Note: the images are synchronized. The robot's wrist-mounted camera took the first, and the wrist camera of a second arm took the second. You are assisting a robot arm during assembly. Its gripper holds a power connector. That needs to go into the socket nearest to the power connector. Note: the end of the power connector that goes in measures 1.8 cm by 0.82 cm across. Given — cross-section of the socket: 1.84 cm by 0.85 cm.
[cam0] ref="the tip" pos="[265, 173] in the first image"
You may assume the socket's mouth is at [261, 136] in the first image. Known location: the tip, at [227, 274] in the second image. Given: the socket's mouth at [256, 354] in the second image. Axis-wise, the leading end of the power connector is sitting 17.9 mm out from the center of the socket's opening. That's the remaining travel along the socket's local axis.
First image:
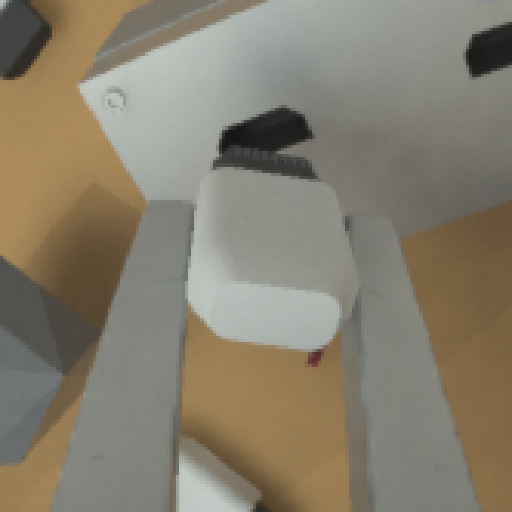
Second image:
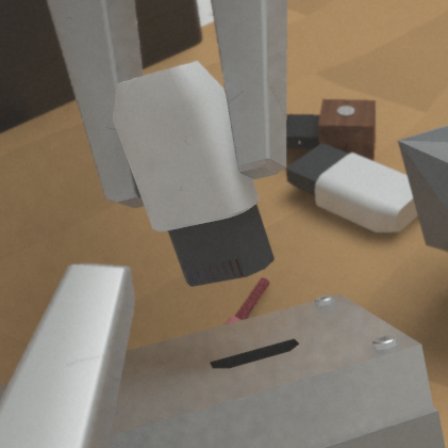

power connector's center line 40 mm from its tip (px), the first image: [274, 313]
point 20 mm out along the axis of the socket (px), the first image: [256, 190]
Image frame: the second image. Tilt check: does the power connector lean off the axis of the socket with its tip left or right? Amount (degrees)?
right, 5°
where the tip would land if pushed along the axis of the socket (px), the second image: [247, 359]
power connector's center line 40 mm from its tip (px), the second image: [158, 76]
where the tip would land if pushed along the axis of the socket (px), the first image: [269, 126]
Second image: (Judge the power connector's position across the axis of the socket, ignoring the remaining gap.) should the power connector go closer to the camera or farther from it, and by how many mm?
farther from the camera, 1.5 mm
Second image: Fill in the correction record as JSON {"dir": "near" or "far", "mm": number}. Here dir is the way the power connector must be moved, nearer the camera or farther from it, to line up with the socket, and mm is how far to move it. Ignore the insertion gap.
{"dir": "far", "mm": 1.5}
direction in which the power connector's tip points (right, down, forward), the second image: [0.25, 0.92, 0.30]
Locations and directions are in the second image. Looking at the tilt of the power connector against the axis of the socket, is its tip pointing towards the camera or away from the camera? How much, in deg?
away, 4°
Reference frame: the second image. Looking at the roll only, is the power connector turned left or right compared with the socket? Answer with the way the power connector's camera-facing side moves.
left
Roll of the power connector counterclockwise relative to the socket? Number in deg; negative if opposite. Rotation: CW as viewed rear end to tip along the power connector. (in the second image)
-35
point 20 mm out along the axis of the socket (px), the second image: [234, 261]
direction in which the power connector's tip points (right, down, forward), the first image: [-0.11, -0.43, 0.89]
